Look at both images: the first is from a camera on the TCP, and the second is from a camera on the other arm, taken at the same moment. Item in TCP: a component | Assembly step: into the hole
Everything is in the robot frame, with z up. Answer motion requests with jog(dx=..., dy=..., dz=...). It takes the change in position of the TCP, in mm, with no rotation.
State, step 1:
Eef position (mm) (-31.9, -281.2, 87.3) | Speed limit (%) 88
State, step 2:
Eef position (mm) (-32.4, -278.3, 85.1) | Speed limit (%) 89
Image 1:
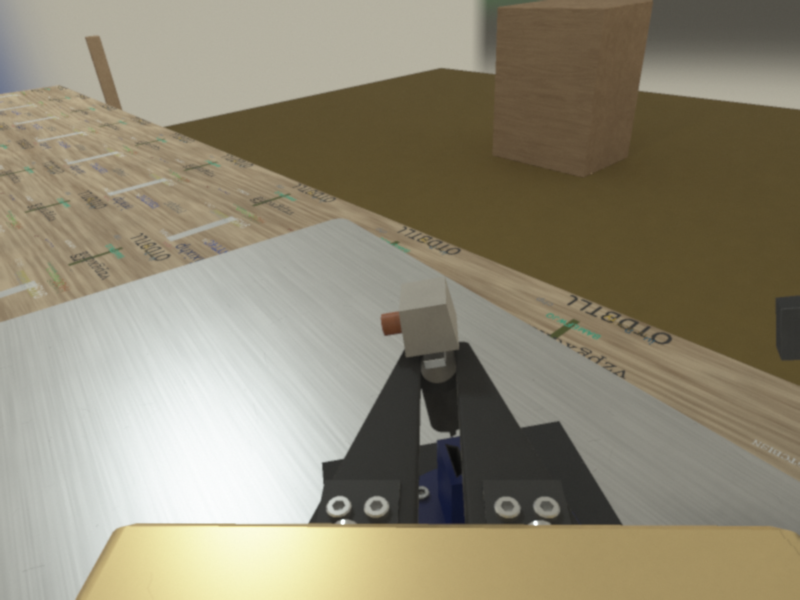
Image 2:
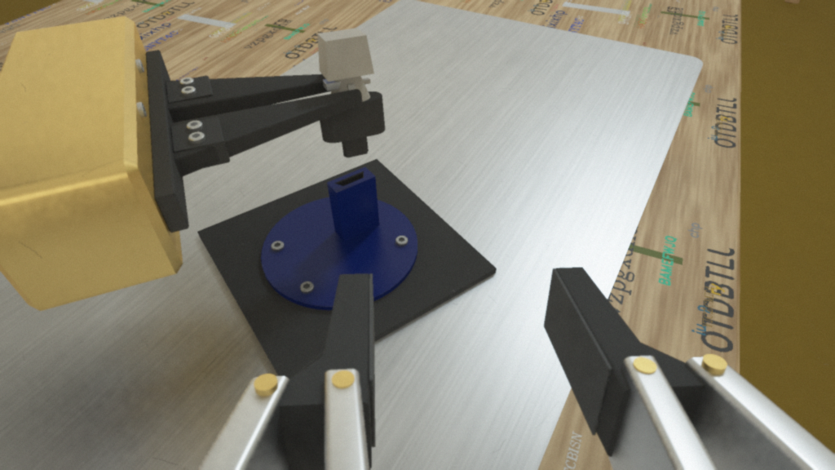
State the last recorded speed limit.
89%

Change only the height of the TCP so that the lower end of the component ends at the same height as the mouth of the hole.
jog(dx=0.0, dy=0.0, dz=-11.7)

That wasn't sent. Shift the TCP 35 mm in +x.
jog(dx=35.0, dy=0.0, dz=0.0)

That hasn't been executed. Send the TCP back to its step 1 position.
jog(dx=0.5, dy=-2.9, dz=2.2)
